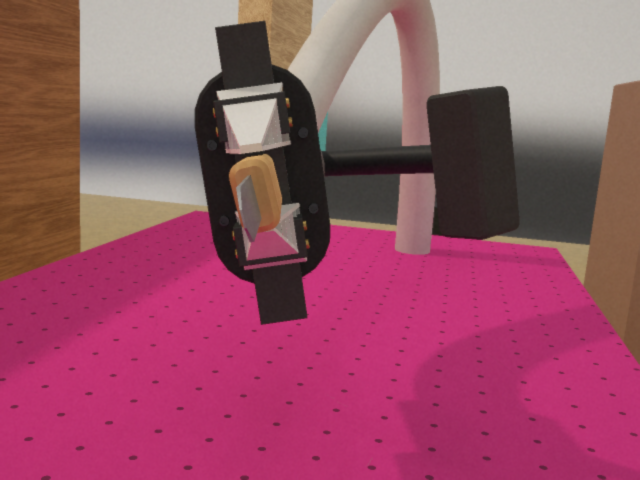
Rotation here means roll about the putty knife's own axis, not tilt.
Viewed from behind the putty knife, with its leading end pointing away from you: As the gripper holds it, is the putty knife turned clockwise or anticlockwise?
Clockwise
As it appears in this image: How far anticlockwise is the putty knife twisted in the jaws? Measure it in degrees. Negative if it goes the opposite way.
5
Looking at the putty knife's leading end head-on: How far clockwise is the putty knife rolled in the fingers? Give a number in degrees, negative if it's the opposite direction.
-5
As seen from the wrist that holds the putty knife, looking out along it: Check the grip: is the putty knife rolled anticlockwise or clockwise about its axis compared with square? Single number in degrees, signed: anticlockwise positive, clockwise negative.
-5
